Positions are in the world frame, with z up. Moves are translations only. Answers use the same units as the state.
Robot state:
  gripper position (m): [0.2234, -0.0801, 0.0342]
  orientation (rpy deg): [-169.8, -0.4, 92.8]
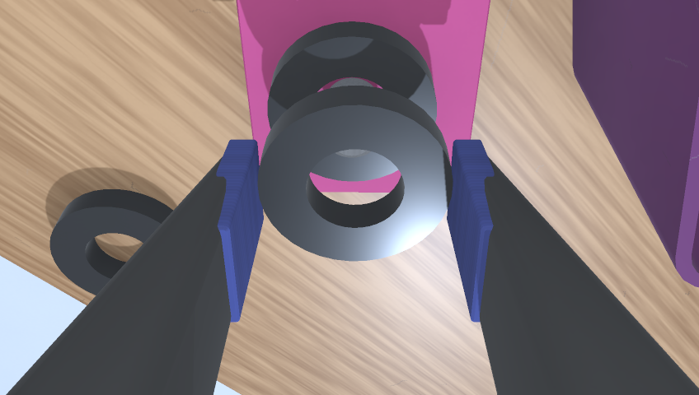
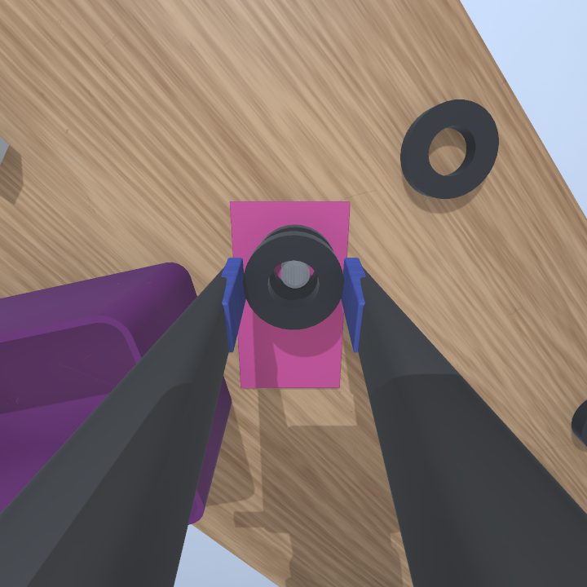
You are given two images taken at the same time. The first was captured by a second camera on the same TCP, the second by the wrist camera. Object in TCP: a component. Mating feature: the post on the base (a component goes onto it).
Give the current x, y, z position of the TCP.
[0.2234, -0.0801, 0.0342]
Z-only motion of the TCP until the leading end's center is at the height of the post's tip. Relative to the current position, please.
[0.0000, 0.0000, -0.0087]
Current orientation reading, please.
[-169.8, -0.4, 92.8]
